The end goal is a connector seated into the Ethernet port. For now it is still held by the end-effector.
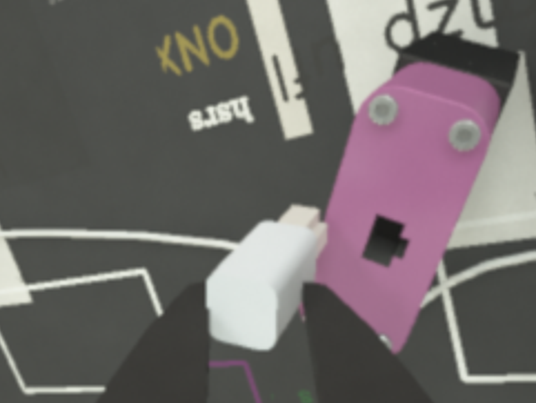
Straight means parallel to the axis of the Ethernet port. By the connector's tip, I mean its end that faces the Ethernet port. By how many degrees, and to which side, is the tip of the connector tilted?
1.9° to the left

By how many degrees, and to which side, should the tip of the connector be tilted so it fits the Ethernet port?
1.9° to the right

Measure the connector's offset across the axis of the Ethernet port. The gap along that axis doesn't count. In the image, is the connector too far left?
Yes

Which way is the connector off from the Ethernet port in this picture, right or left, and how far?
Left, 18 mm

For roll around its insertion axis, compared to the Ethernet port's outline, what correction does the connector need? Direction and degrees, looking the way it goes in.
Clockwise 11.9°

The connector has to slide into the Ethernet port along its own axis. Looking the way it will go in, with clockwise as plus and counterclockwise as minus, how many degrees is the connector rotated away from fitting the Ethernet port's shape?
-11.9°

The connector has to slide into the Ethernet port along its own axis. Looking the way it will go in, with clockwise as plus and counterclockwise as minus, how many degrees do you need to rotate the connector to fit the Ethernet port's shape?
+11.9°
